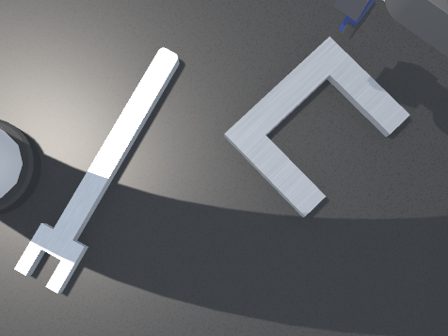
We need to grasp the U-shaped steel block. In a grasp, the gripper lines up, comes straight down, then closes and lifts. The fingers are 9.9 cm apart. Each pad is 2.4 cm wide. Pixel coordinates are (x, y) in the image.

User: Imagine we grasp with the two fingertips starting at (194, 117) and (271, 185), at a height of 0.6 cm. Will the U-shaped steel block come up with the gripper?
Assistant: No
